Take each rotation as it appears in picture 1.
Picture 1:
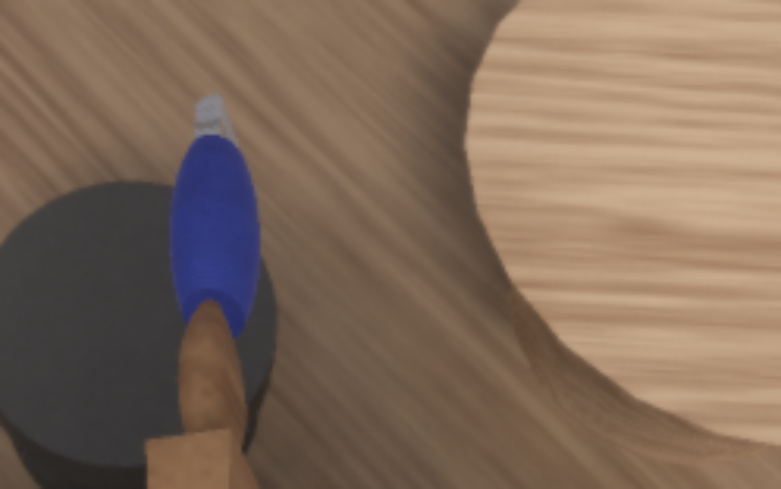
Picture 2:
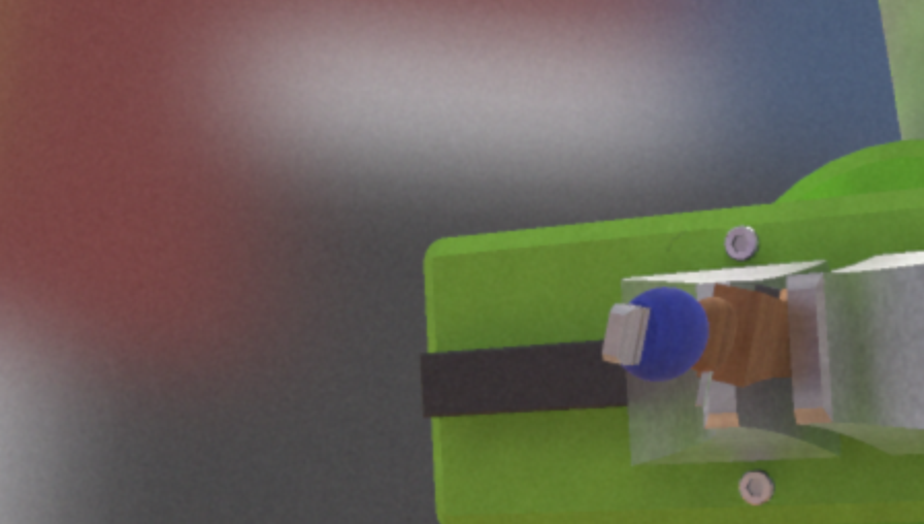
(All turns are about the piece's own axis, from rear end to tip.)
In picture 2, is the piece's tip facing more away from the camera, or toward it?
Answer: toward

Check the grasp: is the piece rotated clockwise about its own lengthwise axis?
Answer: no

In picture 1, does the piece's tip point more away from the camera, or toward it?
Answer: away
